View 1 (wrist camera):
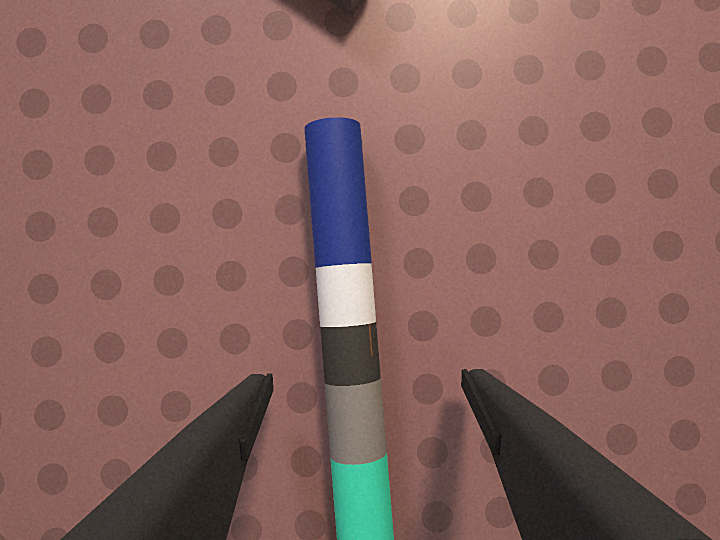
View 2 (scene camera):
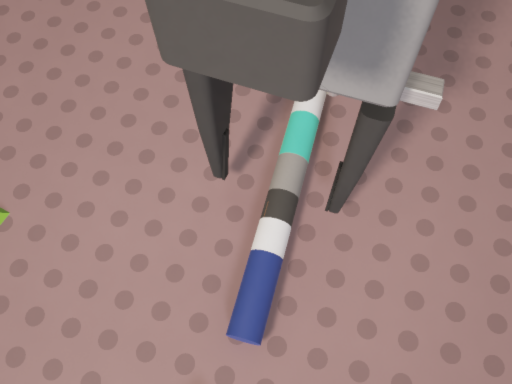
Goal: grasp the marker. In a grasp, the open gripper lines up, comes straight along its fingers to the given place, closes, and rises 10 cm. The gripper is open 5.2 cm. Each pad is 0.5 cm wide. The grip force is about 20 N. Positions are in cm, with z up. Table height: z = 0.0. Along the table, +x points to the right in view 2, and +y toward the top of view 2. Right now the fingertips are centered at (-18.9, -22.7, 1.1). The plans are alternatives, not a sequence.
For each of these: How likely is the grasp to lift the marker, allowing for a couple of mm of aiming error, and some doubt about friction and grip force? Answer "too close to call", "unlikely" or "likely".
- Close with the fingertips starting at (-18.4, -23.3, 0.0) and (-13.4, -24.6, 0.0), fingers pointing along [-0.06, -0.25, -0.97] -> unlikely
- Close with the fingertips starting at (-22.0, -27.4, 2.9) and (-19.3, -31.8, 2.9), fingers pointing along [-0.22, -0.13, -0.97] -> unlikely
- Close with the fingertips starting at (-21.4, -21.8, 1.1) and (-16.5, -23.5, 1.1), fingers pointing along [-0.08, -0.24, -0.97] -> too close to call
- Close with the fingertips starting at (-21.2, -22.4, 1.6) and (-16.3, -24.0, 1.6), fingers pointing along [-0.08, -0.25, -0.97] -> unlikely
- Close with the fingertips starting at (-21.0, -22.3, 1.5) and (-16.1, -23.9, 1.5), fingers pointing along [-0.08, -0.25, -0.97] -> unlikely
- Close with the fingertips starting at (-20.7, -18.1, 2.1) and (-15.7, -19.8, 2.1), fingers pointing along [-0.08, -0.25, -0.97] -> unlikely
